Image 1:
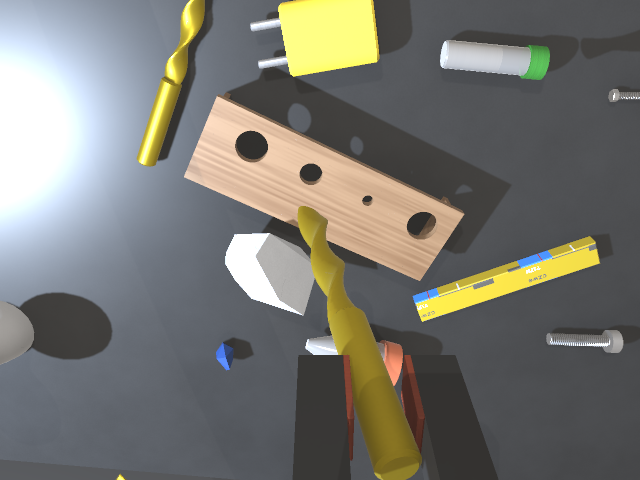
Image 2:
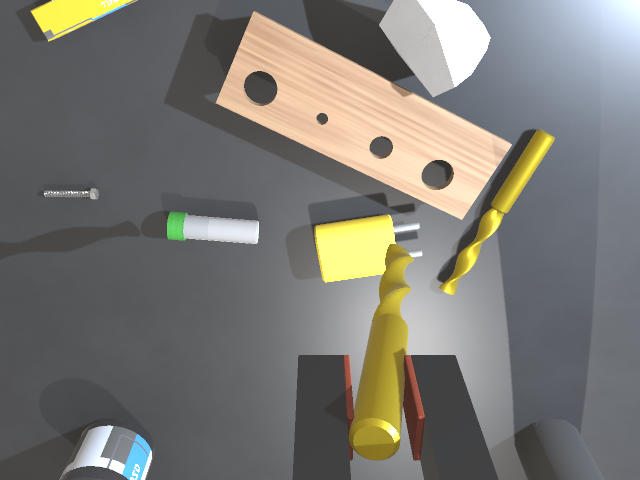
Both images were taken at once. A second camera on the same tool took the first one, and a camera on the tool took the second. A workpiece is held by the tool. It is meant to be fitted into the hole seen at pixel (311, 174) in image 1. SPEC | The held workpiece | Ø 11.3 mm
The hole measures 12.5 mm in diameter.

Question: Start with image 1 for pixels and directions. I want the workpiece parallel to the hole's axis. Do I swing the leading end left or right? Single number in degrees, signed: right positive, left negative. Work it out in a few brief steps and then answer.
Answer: Leading end at [310, 214]
50 mm back along its center line: [337, 292]
If it were straight, that would be at [308, 279]
The difference has a component of 30.0 px right
At about 3.18 px/mm, that's 30.0 / 3.18 = 9.4 mm
Its rear end leans asin(9.4 / 50) = 11° that way, so its leading end points left
Final answer: 11

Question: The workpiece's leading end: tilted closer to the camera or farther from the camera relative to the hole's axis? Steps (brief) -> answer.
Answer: Leading end at [310, 214]
50 mm back along its center line: [337, 292]
If it were straight, that would be at [308, 279]
The difference has a component of 14.3 px farther from the camera
At about 2.73 px/mm, that's 14.3 / 2.73 = 5.2 mm
Its rear end leans asin(5.2 / 50) = 6° that way, so its leading end points closer to the camera
Final answer: closer

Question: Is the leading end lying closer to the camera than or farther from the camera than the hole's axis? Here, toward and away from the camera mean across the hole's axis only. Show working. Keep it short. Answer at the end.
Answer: Image 1: leading end at [310, 214], hole at [311, 174]
Image 2: leading end at [400, 253], hole at [381, 147]
Let g be the gap along the axis, d the offset away from image 1's camera, and s the offset to the right in image 1
s ≈ 0.0 mm
In image 1 it looks 15.4 mm out along the axis: 0.34 g + 0.94 d = 15.4
In image 2 it looks 42.5 mm out along the axis: 0.32 g - 0.88 d - 0.36 s = 42.5
Solving: g = 89.2 mm, d = -15.9 mm
Final answer: closer
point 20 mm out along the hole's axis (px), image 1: [310, 187]
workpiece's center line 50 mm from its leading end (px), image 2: [392, 309]
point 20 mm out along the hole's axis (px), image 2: [385, 159]
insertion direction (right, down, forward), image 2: [0.00, -0.45, 0.90]
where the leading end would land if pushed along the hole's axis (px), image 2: [378, 176]
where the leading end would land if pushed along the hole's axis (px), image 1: [311, 145]
